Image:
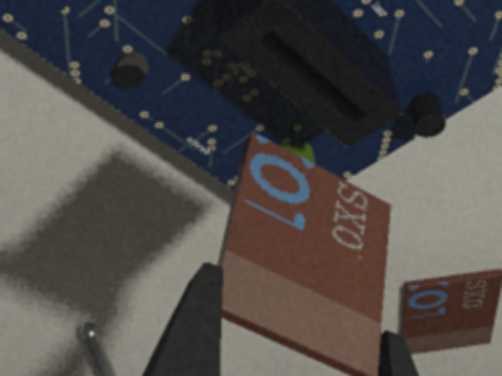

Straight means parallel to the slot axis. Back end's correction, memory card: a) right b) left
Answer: a
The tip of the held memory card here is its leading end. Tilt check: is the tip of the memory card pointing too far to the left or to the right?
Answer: right
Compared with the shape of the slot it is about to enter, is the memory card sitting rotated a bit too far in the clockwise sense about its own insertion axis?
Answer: No
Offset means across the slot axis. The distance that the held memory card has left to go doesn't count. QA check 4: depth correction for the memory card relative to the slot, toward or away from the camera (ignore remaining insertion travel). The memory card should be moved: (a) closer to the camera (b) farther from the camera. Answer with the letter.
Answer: a
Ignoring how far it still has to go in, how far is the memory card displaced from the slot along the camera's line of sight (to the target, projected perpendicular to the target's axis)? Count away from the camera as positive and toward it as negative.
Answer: +1.5 mm
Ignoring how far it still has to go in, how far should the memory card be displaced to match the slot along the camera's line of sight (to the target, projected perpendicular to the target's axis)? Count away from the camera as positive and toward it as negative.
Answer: -1.5 mm
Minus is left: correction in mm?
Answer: 2.1 mm
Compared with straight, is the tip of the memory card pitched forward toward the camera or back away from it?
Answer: The tip is pitched back away from the camera.
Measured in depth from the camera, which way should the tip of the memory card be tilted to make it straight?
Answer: Toward the camera
